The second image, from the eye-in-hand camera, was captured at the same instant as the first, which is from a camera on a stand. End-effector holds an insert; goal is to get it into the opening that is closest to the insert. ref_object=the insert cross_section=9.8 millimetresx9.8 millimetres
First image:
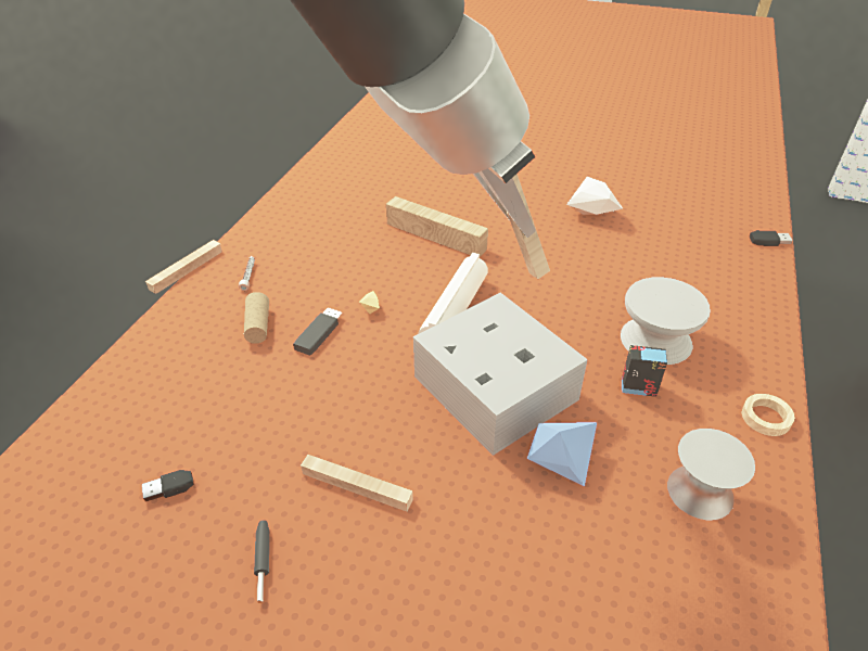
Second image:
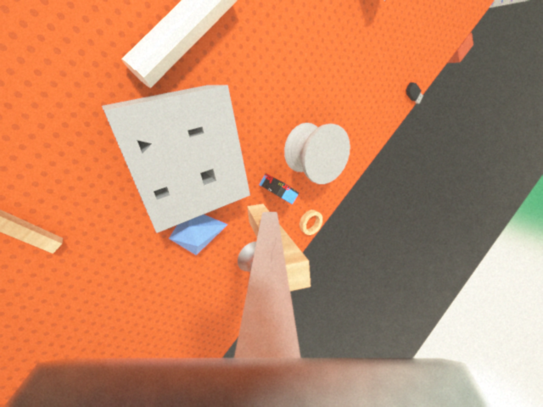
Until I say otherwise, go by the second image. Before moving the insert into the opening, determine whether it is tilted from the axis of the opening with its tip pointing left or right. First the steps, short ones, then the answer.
Tip at (256, 212)
50 mm back along its center line: (275, 244)
If it were straight, that would be at (308, 253)
The difference has a component of 30.7 px left
At about 1.94 px/mm, that's 30.7 / 1.94 = 15.8 mm
Its back end leans asin(15.8 / 50) = 18° that way, so its tip points right
So: right
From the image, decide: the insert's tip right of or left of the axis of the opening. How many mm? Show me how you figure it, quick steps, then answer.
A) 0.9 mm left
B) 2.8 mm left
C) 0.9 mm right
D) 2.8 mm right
Tip at (256, 212), opening at (208, 177)
Gap along the axis ≈ 74.8 mm
Pushed straight in, it lands at (212, 178)
Its miss has a component of 3.3 px right
Scale that way ≈ 1.19 px/mm
Offset = 3.3 / 1.19 = 2.8 mm
So: D
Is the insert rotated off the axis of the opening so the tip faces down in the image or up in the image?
down
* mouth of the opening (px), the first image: (524, 355)
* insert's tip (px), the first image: (539, 272)
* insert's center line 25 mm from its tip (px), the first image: (529, 242)
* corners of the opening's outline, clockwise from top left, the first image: (513, 354), (524, 347), (535, 356), (523, 363)
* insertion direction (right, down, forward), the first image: [0.01, 0.74, 0.67]
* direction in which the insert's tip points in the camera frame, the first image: [0.36, 0.69, 0.62]
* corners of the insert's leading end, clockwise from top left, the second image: (247, 206), (263, 203), (264, 219), (249, 221)
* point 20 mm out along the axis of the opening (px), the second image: (217, 184)
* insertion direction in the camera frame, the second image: [-0.53, -0.35, 0.77]
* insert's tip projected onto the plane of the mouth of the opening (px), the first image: (529, 355)
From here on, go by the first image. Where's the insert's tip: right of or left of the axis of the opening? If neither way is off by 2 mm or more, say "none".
right
